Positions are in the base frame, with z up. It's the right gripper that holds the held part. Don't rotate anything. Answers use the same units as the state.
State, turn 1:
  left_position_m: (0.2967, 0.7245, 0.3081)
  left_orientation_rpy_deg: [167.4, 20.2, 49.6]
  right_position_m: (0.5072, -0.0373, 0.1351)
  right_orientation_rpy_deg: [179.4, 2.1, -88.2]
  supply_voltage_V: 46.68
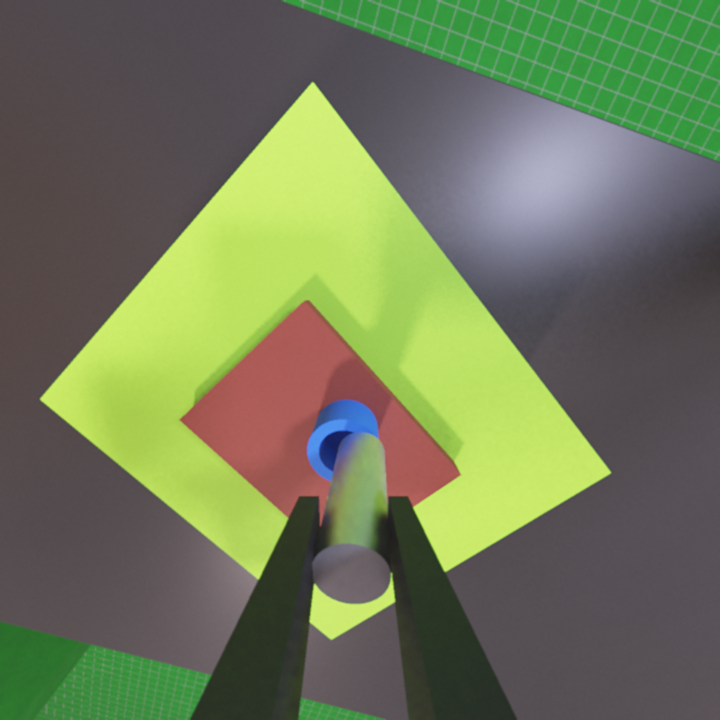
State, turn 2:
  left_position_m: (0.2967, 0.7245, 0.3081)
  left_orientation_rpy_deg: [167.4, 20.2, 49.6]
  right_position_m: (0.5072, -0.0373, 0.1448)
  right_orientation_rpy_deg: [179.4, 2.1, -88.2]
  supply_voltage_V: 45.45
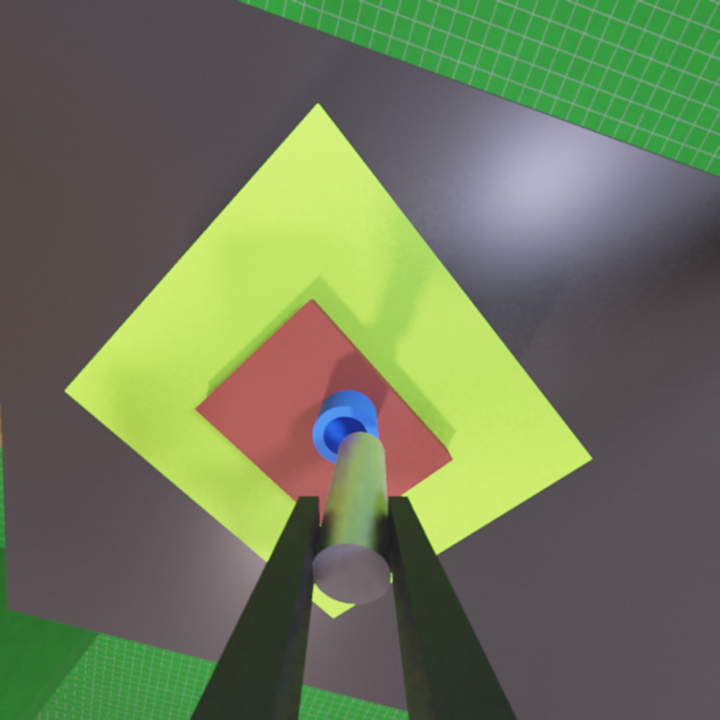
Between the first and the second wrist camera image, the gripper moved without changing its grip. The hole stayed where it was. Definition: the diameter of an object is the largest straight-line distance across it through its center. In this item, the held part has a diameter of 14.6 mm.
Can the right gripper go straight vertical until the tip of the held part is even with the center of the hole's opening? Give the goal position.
(0.5072, -0.0373, 0.1344)

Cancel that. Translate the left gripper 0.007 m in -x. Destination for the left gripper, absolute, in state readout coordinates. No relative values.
(0.2897, 0.7245, 0.3081)

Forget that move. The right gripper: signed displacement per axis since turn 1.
(0.0000, 0.0000, 0.0097)
